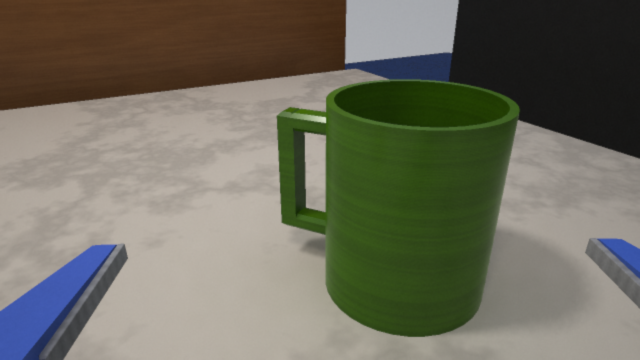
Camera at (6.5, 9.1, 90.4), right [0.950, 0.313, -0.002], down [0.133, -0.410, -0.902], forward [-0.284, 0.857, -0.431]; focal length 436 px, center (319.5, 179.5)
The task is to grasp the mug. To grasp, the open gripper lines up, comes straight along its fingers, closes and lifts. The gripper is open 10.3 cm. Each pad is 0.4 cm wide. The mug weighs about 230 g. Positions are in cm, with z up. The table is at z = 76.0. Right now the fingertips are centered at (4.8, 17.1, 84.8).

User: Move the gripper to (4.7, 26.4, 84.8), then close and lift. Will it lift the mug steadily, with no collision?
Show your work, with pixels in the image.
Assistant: Open fingertips: (284, 126) and (536, 124)
Their height above the table: 8.8 cm
Way in: clear.
The fingers overlap it by 2.7 cm from their tips.
Width at the pads: 7.3 cm
Once gripped, the pads press on it about 20° from head-on.
Weight: about 230 g
Center of mass: (395, 208)
The pads can hold that.
Answer: Yes.
